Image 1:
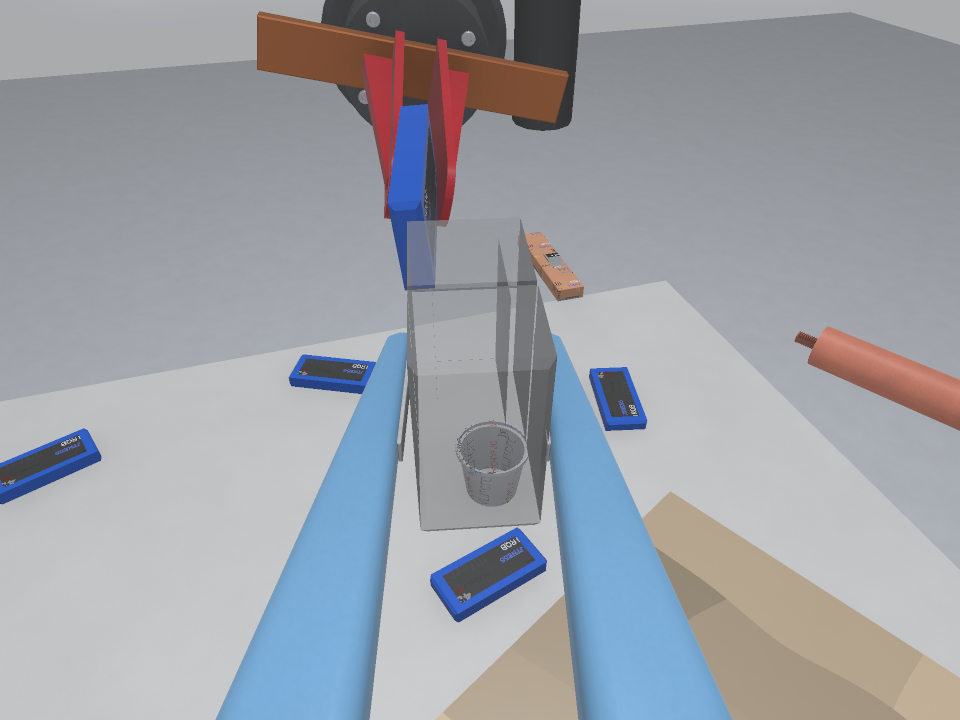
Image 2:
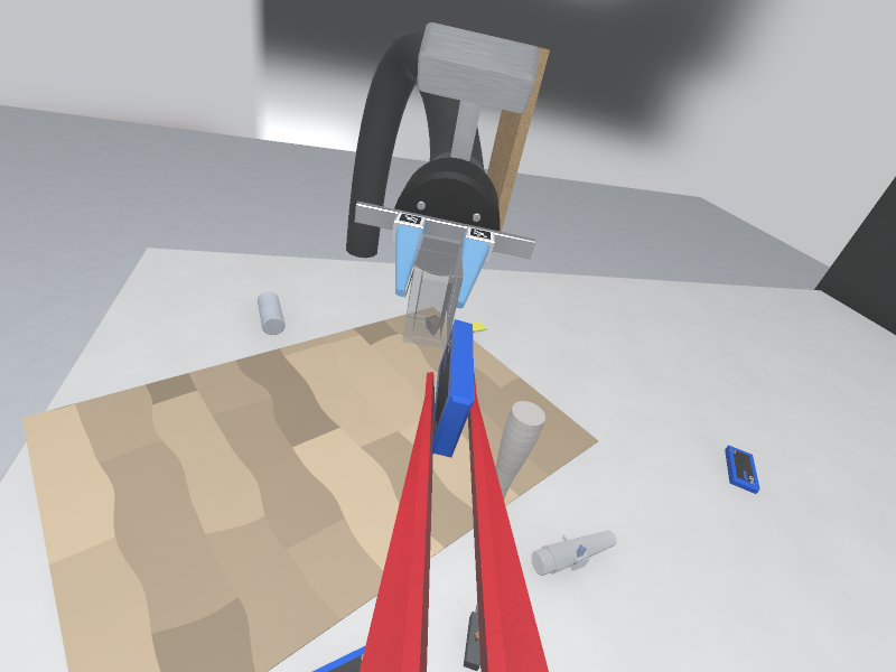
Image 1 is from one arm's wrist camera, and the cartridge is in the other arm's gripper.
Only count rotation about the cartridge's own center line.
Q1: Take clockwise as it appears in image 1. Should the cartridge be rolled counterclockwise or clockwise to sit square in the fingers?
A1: clockwise

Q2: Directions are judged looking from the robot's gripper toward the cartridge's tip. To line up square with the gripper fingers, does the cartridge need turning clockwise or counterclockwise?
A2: counterclockwise

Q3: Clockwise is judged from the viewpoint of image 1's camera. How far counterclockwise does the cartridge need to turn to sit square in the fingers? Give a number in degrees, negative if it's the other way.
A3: -17

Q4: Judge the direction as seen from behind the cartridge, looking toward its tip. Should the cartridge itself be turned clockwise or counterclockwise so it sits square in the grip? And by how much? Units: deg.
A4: counterclockwise, 17 degrees
